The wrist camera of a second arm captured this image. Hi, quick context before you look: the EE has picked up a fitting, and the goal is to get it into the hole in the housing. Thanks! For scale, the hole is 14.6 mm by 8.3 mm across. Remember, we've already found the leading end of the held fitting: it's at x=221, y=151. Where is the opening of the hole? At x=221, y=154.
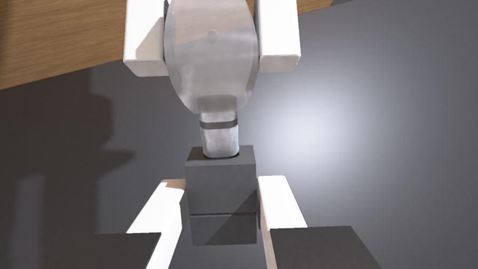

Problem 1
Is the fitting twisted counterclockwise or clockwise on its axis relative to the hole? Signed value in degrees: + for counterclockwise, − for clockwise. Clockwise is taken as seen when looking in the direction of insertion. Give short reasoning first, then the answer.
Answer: Across its leading end, its midline runs from x=204, y=152 to x=237, y=150
Matched to the hole, that would run from x=204, y=152 to x=237, y=151
So it's rolled about 2° counterclockwise
=> 2

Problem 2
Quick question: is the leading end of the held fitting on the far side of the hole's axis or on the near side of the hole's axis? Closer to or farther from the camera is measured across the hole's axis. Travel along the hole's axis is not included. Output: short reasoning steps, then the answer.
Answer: Leading end at x=221, y=151, hole at x=221, y=154
Gap along the axis ≈ 2.1 mm
Pushed straight in, it lands at x=221, y=156
Its miss has a component of 2.0 px to the near side
Scale that way ≈ 0.96 px/mm
Offset = 2.0 / 0.96 = 2.1 mm
=> near side

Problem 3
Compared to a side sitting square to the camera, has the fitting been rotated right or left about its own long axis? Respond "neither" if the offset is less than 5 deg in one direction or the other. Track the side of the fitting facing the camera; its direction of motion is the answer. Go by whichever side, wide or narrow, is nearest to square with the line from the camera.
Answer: neither

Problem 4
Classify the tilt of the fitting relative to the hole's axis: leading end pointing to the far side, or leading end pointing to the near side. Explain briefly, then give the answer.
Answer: If it were straight, the fitting would be seen about 68° from end-on
It's seen about 54° from end-on
Its rear end leans 68 - 54 = 14° to the near side, so its leading end points to the far side
=> far side

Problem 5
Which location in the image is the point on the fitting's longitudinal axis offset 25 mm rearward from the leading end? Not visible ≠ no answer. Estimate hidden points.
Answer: x=216, y=92

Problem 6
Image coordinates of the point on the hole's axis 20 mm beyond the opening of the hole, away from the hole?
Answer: x=218, y=105

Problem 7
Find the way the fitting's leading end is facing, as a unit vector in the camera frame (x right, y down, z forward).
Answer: [0.03, 0.84, 0.55]

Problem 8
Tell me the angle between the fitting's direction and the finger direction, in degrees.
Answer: 44

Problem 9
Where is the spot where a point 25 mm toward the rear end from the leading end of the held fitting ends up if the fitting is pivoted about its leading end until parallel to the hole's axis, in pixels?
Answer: x=217, y=87

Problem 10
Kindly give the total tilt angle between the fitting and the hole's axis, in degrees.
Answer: 15
